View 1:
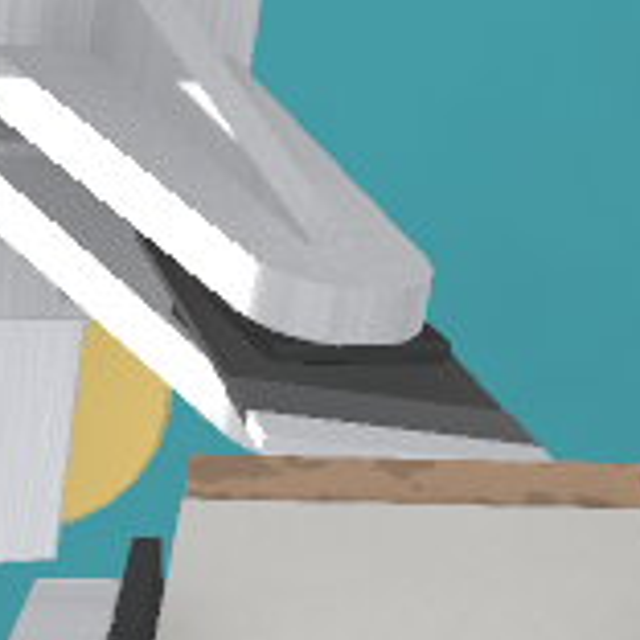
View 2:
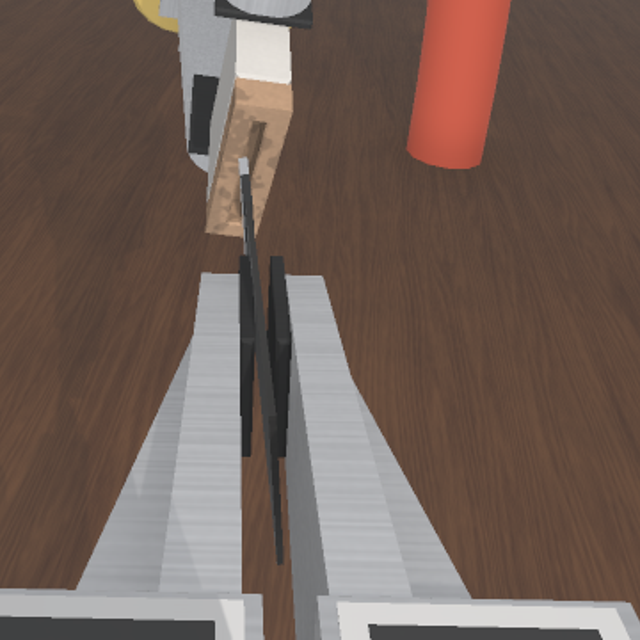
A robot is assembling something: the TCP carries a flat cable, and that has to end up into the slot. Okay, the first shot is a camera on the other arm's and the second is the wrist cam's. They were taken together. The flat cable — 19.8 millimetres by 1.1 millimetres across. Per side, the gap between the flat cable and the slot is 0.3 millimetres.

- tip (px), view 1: (415, 461)
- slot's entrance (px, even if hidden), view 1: (417, 517)
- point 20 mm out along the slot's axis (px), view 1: (411, 385)
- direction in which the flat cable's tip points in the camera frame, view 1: [0.26, 0.36, -0.89]
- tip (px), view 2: (247, 223)
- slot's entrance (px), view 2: (246, 176)
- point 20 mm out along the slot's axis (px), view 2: (245, 297)
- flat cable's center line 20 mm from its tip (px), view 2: (258, 325)
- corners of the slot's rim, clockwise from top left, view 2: (253, 122), (266, 124), (239, 224), (227, 222)
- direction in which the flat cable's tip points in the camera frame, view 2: [-0.05, -0.51, 0.86]
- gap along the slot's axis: 8 mm
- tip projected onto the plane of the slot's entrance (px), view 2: (247, 176)
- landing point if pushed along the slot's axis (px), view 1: (418, 520)
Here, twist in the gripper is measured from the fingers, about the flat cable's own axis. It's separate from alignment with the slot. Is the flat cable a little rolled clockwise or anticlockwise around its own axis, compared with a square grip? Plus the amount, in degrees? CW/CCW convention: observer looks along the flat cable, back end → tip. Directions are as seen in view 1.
4.7° anticlockwise
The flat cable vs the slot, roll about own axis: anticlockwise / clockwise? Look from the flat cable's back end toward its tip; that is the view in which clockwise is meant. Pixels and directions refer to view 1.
anticlockwise
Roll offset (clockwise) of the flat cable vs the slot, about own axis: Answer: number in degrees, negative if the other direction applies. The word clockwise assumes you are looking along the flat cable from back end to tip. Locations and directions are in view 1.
-12.7
